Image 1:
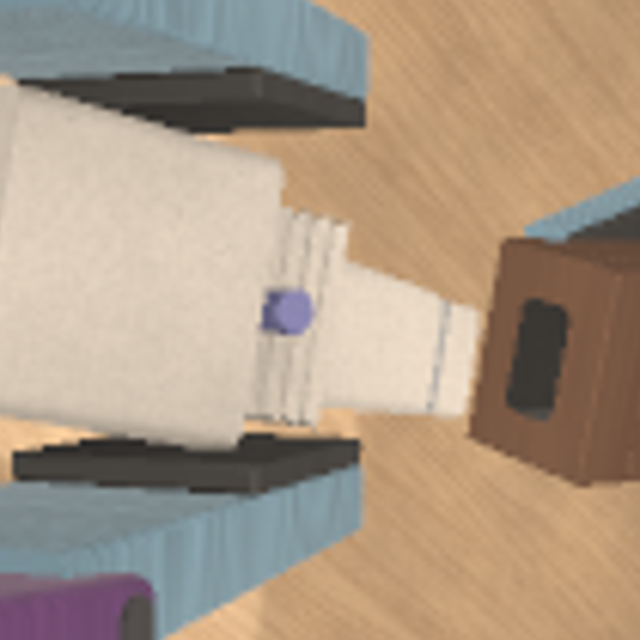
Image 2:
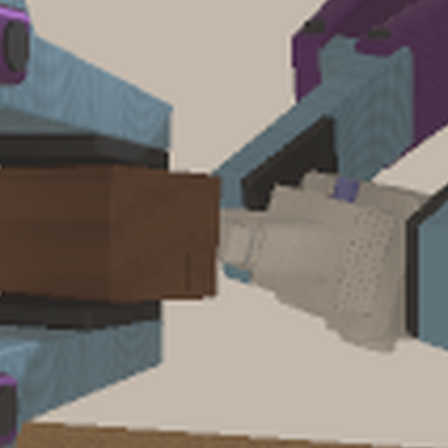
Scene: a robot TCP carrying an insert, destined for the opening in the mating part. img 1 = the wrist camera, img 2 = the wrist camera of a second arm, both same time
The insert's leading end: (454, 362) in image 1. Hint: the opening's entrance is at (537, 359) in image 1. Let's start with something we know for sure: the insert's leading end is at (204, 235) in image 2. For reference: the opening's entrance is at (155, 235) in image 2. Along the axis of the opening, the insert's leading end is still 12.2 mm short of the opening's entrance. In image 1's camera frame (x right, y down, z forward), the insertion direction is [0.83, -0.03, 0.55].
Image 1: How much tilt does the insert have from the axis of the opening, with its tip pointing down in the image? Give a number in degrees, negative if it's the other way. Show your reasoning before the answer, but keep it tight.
Tip at (454, 362)
50 mm back along its center line: (29, 268)
If it were straight, that would be at (26, 375)
The difference has a component of 107.7 px up in the image
At about 11.61 px/mm, that's 107.7 / 11.61 = 9.3 mm
Its tail end leans asin(9.3 / 50) = 11° that way, so its tip points down in the image
Answer: +11
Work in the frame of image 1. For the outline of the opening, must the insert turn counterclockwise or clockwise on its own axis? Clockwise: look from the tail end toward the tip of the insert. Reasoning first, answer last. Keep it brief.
Across its tip, its midline runs from (446, 414) to (462, 310)
Matched to the opening, that would run from (439, 412) to (470, 312)
So it's rolled about 13° counterclockwise
Answer: clockwise
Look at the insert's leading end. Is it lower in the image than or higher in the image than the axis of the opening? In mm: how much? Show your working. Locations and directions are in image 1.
Tip at (454, 362), opening at (537, 359)
Gap along the axis ≈ 12.2 mm
Pushed straight in, it lands at (538, 360)
Its miss has a component of 0.5 px down in the image
Scale that way ≈ 9.35 px/mm
Offset = 0.5 / 9.35 = 0.1 mm
Answer: lower, 0.1 mm
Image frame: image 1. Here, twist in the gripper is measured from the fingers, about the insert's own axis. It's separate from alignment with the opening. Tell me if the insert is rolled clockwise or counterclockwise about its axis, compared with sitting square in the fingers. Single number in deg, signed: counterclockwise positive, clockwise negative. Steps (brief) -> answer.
Across its tip, its midline runs from (446, 414) to (462, 310)
Square in the fingers, that would run from (446, 414) to (462, 310)
So it's rolled about 0°
Answer: 0
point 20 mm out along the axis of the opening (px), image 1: (396, 364)
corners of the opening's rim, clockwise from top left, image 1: (524, 294), (572, 309), (550, 425), (503, 407)
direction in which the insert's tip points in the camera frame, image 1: [0.83, 0.16, 0.54]
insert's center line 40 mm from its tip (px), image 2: (365, 255)
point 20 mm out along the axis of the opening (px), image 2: (232, 237)
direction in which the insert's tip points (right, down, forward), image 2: [-0.80, -0.05, -0.60]
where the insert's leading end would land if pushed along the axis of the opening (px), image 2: (156, 233)
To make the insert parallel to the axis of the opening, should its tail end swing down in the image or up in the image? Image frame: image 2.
up
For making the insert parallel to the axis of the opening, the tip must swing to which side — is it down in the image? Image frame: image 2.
yes
